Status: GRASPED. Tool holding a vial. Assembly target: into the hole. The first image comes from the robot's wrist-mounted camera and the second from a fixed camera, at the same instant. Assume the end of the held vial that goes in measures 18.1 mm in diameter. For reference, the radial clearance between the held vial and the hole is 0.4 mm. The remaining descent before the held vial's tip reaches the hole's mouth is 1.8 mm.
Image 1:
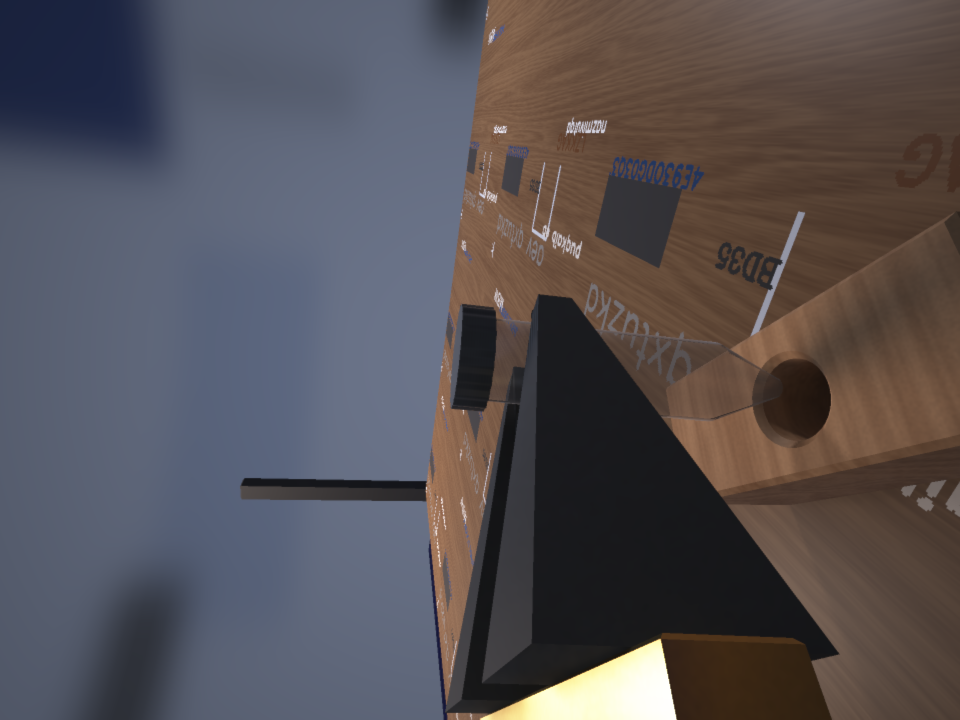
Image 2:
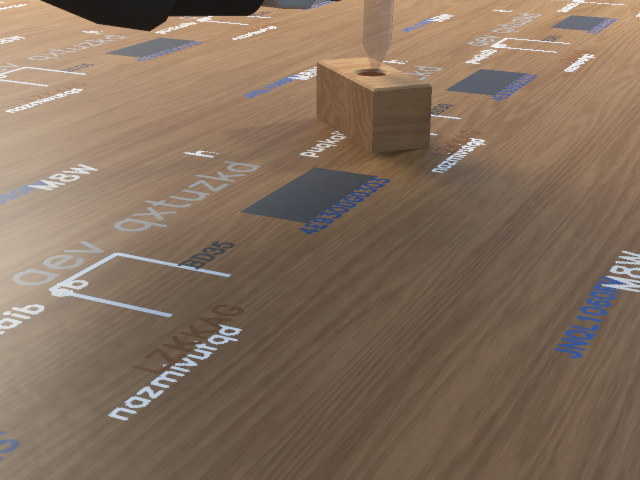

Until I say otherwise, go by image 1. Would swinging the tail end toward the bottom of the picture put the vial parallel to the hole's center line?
yes
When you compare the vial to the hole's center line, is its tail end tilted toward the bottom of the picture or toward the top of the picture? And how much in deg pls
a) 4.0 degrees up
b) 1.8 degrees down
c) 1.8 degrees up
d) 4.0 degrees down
c
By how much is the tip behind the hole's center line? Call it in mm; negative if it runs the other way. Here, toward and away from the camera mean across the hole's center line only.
1.8
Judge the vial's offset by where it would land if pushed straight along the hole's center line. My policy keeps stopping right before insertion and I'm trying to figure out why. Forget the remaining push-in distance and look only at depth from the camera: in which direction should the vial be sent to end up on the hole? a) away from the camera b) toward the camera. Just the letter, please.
b
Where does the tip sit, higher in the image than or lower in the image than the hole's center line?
higher
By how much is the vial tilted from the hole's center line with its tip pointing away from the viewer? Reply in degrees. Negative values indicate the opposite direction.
-5.4
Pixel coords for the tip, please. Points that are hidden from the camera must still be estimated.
[775, 388]
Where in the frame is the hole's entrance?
[788, 399]
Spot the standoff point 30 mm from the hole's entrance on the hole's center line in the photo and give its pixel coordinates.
[670, 391]
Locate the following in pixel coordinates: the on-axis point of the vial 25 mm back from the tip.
[673, 378]
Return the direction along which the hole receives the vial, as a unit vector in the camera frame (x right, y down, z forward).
[0.98, 0.07, 0.21]
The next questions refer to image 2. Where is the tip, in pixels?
[375, 69]
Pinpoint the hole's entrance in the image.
[371, 72]
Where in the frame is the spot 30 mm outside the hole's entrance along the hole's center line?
[372, 22]
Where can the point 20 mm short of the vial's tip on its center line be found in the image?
[377, 35]
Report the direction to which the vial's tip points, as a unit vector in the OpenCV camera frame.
[-0.04, 0.96, 0.26]
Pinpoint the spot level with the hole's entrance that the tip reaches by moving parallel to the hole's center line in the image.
[375, 71]
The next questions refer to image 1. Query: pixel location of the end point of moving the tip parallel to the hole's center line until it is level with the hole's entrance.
[782, 388]
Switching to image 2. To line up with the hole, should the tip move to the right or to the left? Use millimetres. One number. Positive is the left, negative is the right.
2.2
